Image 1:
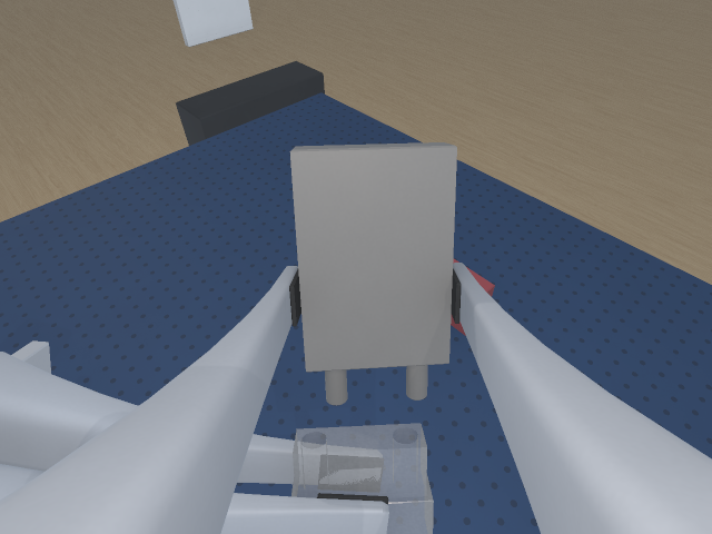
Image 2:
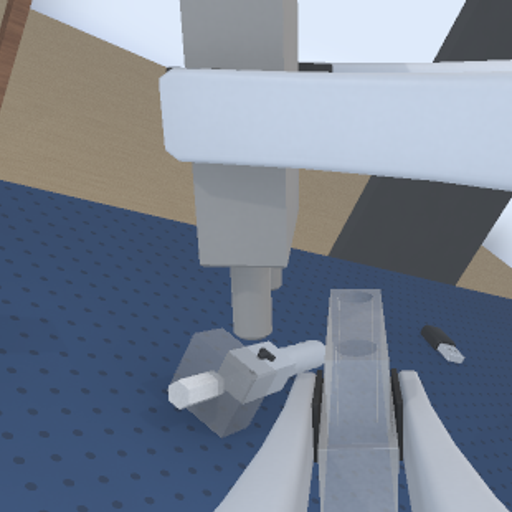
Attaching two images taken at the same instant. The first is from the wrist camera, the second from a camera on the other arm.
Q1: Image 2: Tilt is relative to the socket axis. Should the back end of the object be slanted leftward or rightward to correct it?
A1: It should be slanted leftward.

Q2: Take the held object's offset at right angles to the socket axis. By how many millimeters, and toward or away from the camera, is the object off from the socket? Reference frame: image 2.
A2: 7 mm away from the camera.

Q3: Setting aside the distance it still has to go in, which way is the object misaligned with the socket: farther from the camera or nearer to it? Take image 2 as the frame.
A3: Farther

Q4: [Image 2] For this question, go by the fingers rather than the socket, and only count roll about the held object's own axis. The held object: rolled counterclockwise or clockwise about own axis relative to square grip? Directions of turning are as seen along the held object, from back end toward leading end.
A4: Counterclockwise

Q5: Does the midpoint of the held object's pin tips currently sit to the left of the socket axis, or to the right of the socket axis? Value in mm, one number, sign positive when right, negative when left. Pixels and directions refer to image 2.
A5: -16

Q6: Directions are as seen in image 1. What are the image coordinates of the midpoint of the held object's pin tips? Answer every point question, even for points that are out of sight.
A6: (377, 397)

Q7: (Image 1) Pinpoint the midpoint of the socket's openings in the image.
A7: (359, 437)

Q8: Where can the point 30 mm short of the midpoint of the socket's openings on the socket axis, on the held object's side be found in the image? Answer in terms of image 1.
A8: (356, 325)

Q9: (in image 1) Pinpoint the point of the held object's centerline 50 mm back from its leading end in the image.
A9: (373, 225)

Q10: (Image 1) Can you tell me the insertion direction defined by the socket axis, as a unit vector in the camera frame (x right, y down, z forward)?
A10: [0.02, 0.97, 0.25]

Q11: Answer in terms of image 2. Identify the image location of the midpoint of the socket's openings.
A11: (356, 320)

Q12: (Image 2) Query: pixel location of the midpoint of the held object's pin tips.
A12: (260, 308)

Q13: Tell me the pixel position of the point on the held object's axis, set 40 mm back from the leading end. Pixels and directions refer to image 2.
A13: (250, 51)

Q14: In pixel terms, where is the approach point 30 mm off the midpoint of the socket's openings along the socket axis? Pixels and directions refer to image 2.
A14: (352, 128)

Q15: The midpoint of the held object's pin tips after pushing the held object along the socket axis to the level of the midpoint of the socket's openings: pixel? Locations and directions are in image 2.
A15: (260, 310)

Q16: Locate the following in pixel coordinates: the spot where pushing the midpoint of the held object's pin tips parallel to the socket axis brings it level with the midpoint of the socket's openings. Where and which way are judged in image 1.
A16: (377, 398)
